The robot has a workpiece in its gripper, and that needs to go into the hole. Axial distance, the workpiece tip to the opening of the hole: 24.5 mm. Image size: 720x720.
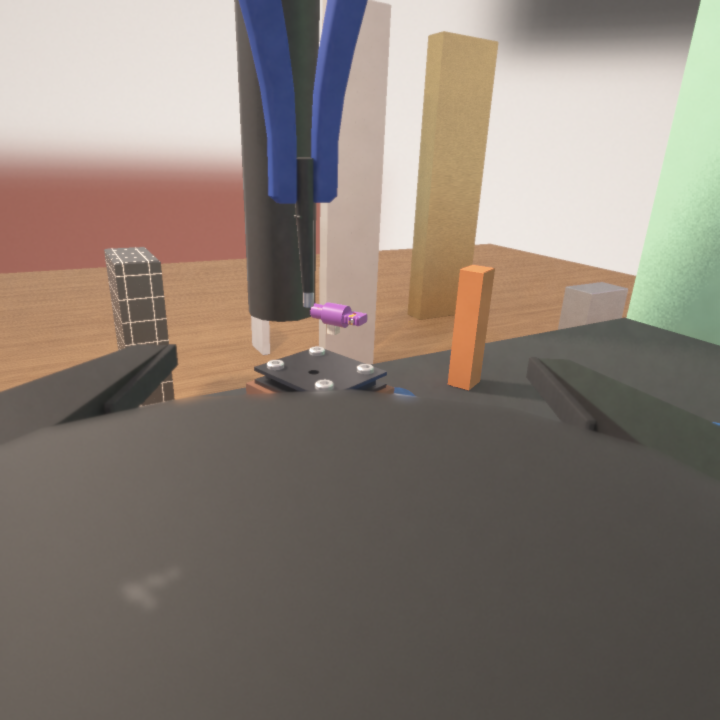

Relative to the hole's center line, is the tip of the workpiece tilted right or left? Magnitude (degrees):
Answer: right, 3°

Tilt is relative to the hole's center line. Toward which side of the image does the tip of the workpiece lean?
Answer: Right

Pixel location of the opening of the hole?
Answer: (313, 372)

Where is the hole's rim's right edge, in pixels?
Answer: (319, 372)

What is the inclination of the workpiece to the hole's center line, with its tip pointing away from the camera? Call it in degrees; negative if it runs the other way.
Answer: 2

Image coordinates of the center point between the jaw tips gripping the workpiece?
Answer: (304, 202)

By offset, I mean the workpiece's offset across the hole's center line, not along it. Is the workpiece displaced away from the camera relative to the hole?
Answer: No

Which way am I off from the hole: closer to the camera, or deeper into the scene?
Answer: Closer to the camera.

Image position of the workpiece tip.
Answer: (308, 305)

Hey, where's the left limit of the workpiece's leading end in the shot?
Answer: (303, 306)

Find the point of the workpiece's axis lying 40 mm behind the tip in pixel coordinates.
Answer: (303, 177)

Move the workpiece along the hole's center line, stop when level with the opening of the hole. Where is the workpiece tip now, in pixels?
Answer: (308, 374)

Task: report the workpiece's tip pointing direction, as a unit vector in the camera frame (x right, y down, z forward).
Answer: [0.00, 0.92, 0.39]

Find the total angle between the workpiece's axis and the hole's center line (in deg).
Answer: 3°
